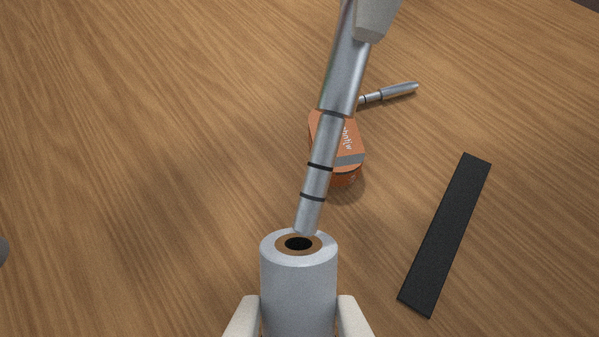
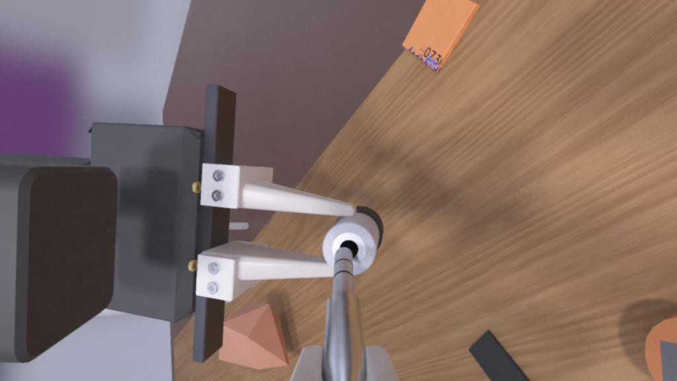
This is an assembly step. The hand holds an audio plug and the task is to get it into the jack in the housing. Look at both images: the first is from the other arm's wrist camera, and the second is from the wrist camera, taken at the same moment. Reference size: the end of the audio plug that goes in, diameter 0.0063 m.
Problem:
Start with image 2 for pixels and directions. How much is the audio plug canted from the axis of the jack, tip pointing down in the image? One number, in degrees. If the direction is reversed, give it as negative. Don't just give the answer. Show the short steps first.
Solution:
Tip at [343, 254]
50 mm back along its center line: [344, 362]
If it were straight, that would be at [311, 307]
The difference has a component of 57.7 px down in the image
At about 4.51 px/mm, that's 57.7 / 4.51 = 12.8 mm
Its back end leans asin(12.8 / 50) = 15° that way, so its tip points up in the image
=> -15

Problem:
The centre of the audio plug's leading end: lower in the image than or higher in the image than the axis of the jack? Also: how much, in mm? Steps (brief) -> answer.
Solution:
Tip at [343, 254], jack at [348, 249]
Gap along the axis ≈ 3.7 mm
Pushed straight in, it lands at [344, 251]
Its miss has a component of 2.7 px down in the image
Scale that way ≈ 2.7 px/mm
Offset = 2.7 / 2.7 = 1.0 mm
=> Lower, 1.0 mm

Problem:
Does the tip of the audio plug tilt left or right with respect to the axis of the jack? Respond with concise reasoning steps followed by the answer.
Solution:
Tip at [343, 254]
50 mm back along its center line: [344, 362]
If it were straight, that would be at [311, 307]
The difference has a component of 31.3 px right
At about 4.53 px/mm, that's 31.3 / 4.53 = 6.9 mm
Its back end leans asin(6.9 / 50) = 8° that way, so its tip points left
=> Left
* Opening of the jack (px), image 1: [298, 243]
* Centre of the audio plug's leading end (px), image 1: [302, 232]
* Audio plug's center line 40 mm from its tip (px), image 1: [344, 72]
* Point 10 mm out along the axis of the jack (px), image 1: [298, 206]
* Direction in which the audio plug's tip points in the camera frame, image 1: [-0.25, 0.97, 0.08]
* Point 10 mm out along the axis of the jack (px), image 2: [345, 255]
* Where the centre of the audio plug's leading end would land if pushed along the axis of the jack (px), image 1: [302, 246]
